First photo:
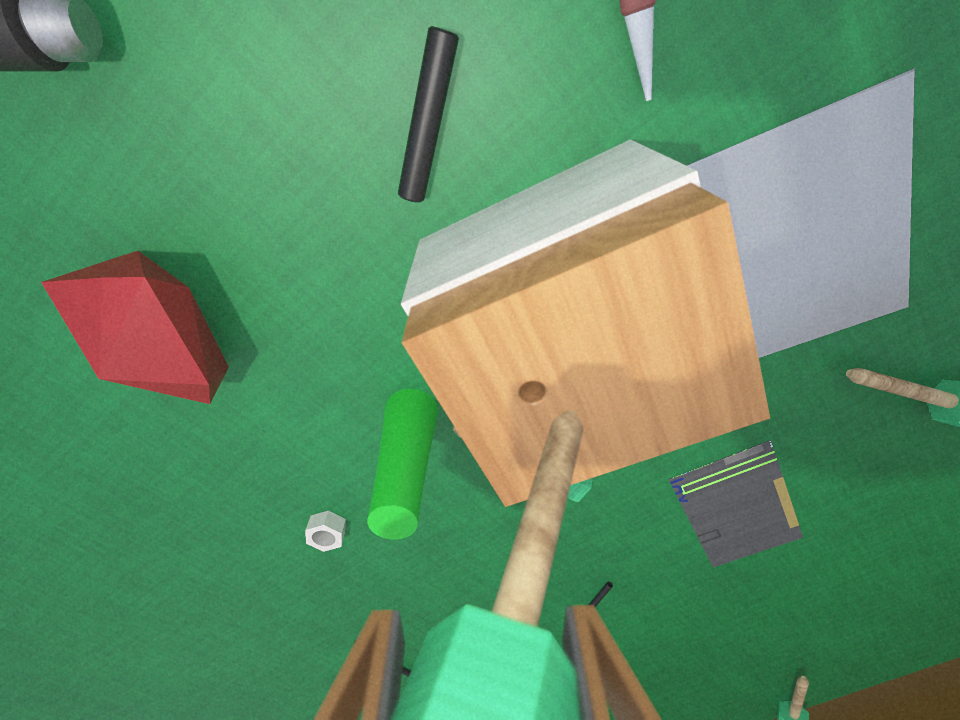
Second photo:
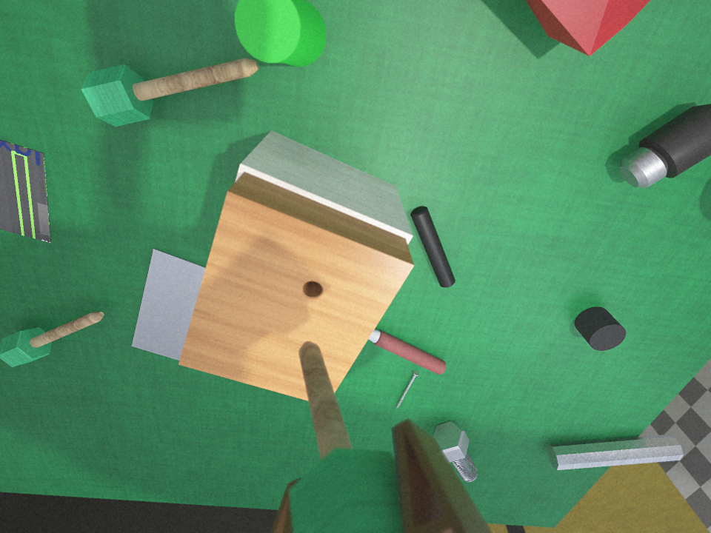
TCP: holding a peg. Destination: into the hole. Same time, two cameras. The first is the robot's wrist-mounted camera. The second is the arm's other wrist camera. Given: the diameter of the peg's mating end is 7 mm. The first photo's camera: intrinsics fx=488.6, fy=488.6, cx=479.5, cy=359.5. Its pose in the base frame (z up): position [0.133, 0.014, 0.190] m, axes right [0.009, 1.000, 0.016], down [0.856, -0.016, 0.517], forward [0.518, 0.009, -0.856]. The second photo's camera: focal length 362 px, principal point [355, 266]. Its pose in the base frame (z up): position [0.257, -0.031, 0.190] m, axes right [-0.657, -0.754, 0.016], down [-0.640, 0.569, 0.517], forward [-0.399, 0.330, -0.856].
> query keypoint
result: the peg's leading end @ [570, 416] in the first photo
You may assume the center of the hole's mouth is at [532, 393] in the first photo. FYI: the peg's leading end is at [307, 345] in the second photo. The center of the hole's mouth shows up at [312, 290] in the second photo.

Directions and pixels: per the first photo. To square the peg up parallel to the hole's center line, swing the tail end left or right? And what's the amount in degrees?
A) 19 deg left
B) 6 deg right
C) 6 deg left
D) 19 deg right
D

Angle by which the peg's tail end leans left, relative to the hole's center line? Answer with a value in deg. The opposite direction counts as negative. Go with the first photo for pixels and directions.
19

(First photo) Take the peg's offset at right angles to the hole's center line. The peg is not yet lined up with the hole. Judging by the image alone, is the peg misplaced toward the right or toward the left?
Toward the right

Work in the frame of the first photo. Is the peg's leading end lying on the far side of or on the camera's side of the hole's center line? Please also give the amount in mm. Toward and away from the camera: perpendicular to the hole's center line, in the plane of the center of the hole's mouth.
Camera's side, 4.9 mm
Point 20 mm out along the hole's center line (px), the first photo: [541, 441]
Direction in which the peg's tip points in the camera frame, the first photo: [0.31, -0.51, 0.80]
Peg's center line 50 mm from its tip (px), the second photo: [340, 466]
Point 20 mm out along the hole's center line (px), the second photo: [306, 326]
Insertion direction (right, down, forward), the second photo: [-0.02, -0.52, 0.86]
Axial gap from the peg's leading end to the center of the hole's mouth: 19.0 mm
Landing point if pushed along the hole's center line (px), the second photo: [312, 310]
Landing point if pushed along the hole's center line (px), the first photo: [557, 371]

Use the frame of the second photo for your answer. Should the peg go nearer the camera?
Yes
